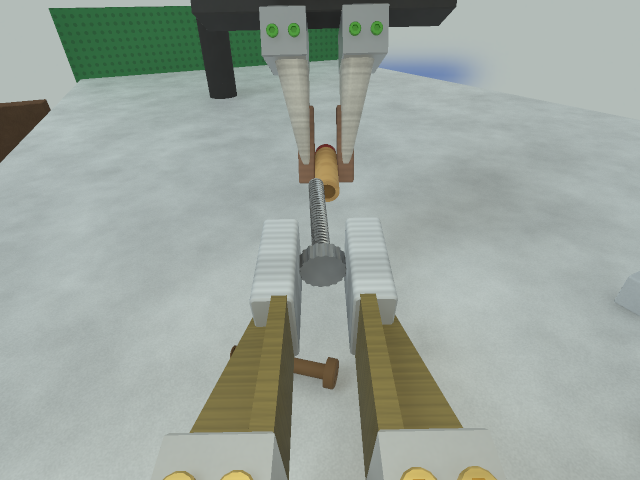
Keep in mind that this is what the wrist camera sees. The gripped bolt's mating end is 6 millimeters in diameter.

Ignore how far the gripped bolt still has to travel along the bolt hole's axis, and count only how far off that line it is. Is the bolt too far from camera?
No
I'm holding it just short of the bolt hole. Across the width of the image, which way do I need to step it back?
To the right.
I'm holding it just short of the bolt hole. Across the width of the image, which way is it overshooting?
To the left.
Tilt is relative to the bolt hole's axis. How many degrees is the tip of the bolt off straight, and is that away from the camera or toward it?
2.9°, toward the camera
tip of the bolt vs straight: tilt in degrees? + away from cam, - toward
-2.9°
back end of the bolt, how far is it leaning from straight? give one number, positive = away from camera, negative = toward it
+2.9°
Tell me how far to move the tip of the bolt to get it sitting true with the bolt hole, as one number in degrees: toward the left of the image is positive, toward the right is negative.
-2.7°
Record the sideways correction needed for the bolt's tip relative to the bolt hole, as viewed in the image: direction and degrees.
Right, 2.7°
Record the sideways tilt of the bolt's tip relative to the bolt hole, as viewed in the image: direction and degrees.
Left, 2.7°
